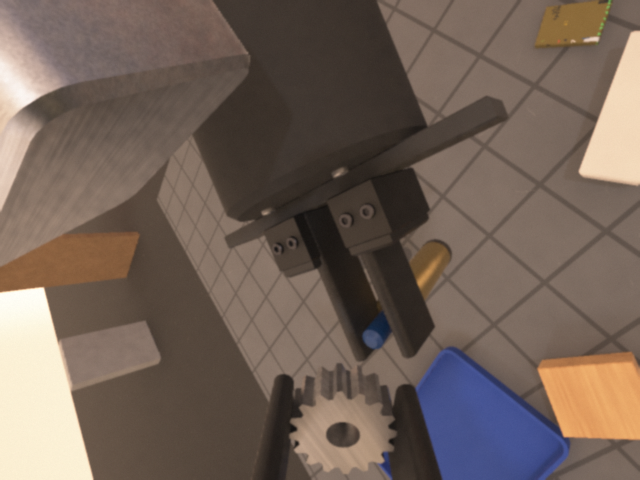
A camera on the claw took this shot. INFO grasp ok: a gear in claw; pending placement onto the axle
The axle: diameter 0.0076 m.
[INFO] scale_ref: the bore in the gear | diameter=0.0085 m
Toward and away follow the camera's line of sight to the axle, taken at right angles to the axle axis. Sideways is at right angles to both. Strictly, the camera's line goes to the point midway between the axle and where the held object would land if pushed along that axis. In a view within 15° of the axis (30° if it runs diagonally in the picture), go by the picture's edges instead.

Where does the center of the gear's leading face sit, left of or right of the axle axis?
Right
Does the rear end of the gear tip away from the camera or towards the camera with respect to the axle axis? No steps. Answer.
Towards
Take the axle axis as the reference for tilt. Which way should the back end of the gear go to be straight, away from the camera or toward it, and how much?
Away from the camera, 17 degrees.
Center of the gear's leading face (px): (342, 403)
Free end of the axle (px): (370, 342)
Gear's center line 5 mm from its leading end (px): (342, 418)
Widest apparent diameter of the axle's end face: 14 px
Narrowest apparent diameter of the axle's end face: 9 px
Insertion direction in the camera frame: [0.54, -0.35, 0.76]
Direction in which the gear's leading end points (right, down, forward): [0.04, -0.34, 0.94]
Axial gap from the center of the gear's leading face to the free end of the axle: 26 mm
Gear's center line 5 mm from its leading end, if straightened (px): (332, 417)
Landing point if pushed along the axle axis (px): (381, 346)
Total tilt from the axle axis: 31°
